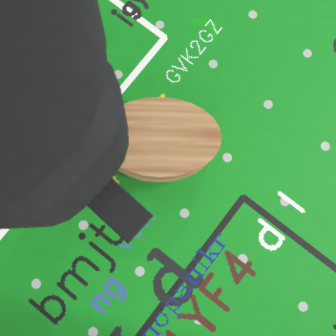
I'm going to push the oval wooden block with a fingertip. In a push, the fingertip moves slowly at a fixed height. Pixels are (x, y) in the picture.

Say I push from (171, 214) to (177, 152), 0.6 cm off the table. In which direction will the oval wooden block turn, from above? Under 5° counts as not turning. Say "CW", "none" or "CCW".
CCW

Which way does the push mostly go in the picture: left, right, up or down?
up
